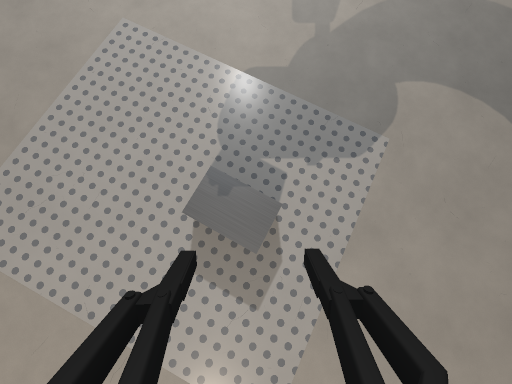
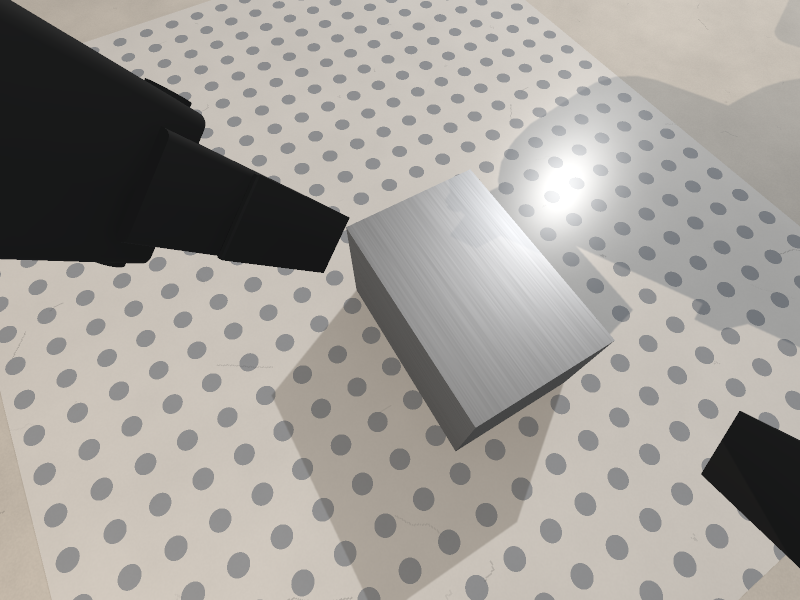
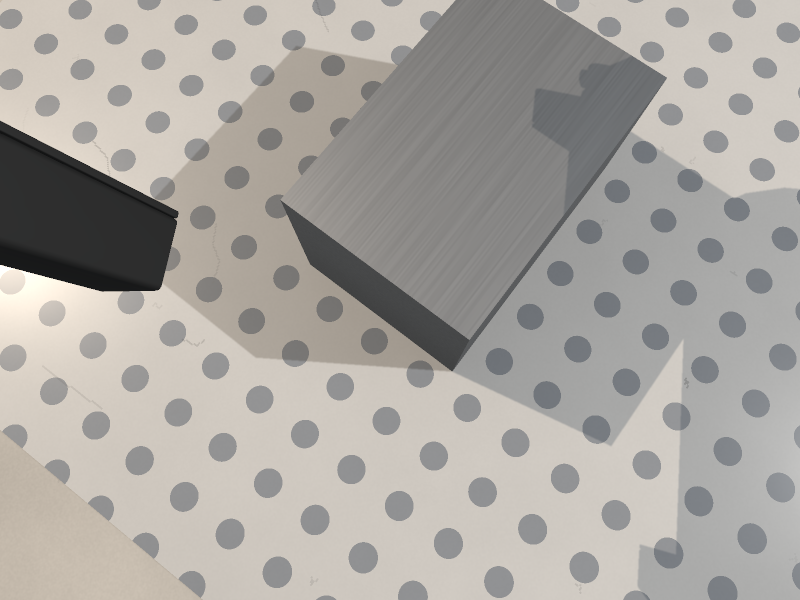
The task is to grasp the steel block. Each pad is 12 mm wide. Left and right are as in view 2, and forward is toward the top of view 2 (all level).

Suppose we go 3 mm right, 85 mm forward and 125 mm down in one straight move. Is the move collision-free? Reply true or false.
false
